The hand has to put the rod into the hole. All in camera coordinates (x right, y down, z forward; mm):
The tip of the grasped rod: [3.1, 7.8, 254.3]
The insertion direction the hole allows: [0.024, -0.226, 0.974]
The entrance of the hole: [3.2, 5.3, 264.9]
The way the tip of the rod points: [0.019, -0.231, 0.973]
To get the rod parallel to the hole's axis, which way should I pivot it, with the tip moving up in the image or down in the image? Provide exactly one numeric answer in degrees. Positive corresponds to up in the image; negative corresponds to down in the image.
-0.3

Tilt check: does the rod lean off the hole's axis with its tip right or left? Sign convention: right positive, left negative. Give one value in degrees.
-0.3

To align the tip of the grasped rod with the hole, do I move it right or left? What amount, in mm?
Left, 0.1 mm
